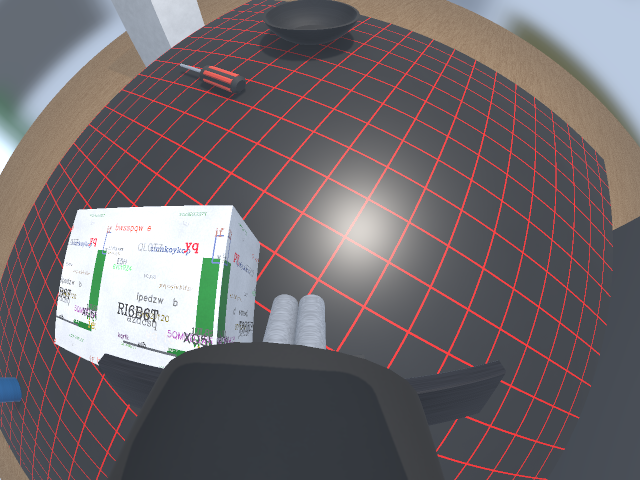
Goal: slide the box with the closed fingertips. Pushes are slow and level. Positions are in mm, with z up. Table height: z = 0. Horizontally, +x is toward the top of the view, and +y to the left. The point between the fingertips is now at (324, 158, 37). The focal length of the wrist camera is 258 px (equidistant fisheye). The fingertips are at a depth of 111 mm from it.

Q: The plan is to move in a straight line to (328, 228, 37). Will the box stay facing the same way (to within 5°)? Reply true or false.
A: true

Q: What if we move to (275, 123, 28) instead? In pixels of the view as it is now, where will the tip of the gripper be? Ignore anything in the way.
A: (374, 408)

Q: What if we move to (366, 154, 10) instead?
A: (312, 240)

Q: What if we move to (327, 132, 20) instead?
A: (353, 306)

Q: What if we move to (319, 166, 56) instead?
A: (273, 320)
